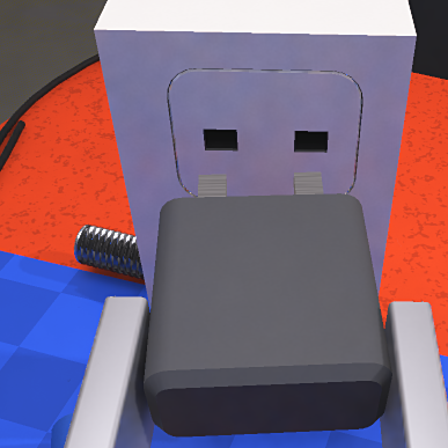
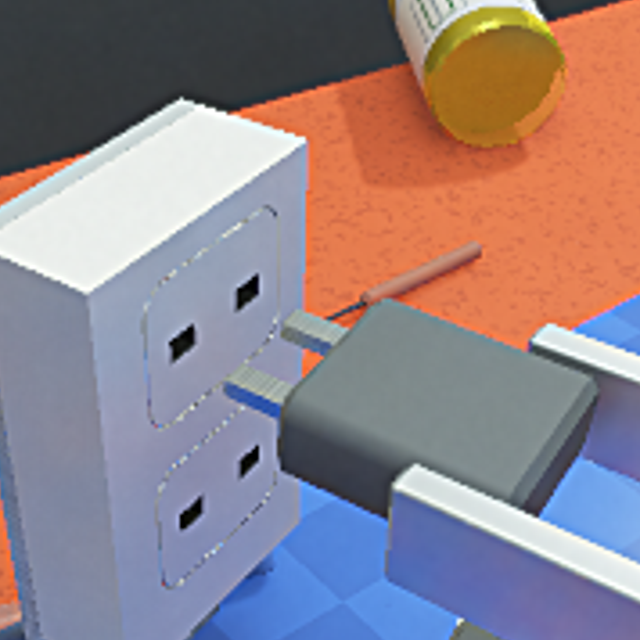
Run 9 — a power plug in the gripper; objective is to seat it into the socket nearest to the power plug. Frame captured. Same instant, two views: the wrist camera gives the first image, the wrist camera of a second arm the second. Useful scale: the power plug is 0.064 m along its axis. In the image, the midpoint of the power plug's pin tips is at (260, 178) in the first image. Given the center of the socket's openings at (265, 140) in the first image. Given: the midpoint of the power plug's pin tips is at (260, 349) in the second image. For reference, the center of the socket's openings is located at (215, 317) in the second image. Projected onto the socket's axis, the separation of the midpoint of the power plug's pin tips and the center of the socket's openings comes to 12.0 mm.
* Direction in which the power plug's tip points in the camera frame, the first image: [-0.06, -0.78, 0.63]
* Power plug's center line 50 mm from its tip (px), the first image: (267, 348)
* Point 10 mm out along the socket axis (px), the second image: (254, 334)
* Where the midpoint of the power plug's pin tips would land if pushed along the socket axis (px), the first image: (262, 150)

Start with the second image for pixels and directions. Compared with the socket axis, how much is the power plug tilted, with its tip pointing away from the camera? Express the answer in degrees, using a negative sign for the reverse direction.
-5.5

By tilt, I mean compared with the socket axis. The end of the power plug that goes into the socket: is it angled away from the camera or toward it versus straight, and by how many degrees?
Toward the camera, 5.5°
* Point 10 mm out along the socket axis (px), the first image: (264, 164)
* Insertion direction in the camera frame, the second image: [-0.79, -0.37, 0.49]
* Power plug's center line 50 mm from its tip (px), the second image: (486, 446)
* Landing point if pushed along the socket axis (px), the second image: (213, 330)

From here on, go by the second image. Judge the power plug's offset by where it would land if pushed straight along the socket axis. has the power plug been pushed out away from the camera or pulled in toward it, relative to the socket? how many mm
pushed out away from the camera, 1.1 mm

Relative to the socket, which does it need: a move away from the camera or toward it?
toward

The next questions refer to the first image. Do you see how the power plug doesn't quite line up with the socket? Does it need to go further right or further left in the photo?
It needs to go further right.

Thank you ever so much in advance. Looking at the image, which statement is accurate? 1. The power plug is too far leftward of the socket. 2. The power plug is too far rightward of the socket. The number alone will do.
1
